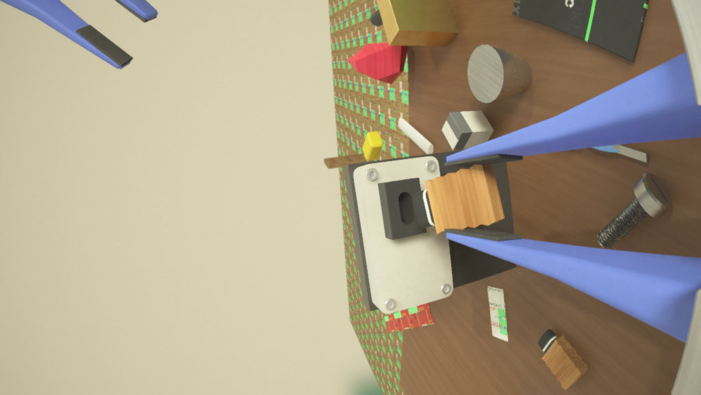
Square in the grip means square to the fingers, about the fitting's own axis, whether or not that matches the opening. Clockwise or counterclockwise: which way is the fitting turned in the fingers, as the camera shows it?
counterclockwise
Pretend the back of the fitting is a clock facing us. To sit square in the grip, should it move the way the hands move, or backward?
It should move the way the hands move, 7°.
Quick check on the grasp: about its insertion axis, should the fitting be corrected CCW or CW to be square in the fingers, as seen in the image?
CW
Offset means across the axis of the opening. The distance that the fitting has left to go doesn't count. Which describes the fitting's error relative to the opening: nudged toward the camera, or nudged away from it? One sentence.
It's nudged toward the camera.
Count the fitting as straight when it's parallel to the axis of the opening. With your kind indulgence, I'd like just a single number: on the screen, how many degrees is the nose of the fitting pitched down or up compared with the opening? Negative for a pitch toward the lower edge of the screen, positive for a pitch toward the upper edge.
-13°
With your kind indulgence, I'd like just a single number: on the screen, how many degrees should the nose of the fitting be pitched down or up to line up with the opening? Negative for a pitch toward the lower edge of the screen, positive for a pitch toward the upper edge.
+13°
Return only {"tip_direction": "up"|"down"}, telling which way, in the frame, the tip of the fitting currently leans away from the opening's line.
{"tip_direction": "down"}
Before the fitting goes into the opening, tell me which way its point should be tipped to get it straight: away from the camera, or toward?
Away
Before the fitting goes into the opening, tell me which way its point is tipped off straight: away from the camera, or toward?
Toward
